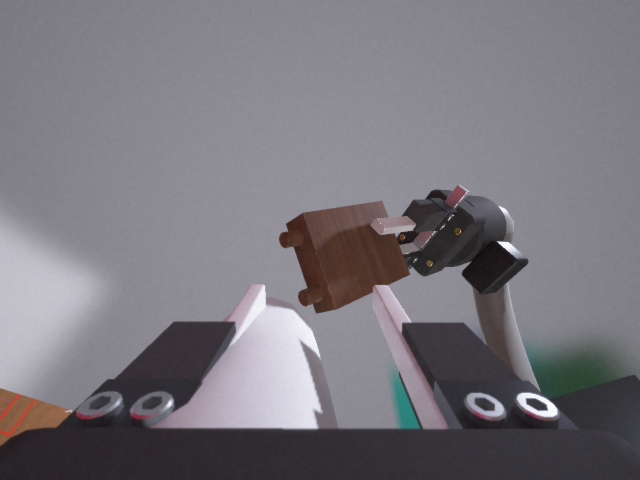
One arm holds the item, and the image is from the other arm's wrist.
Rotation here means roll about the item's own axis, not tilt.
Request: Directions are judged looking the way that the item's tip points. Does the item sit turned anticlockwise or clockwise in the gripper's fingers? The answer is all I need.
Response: Anticlockwise
